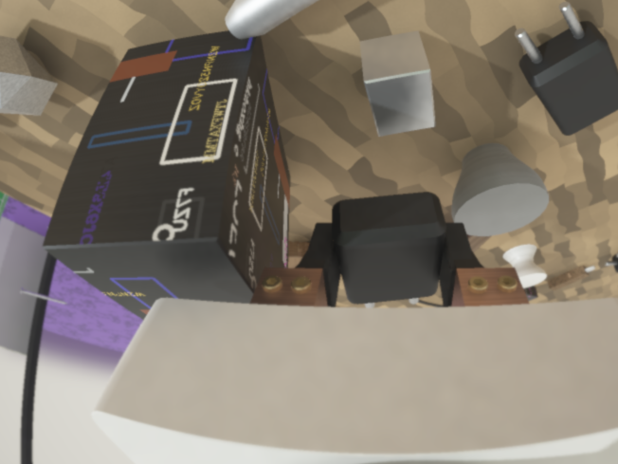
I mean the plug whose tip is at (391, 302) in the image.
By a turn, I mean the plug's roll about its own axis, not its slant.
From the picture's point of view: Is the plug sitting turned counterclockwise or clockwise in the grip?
counterclockwise
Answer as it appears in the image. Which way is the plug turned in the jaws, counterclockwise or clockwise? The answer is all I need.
counterclockwise
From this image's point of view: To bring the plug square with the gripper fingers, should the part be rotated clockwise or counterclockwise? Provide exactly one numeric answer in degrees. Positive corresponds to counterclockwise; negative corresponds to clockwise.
-6
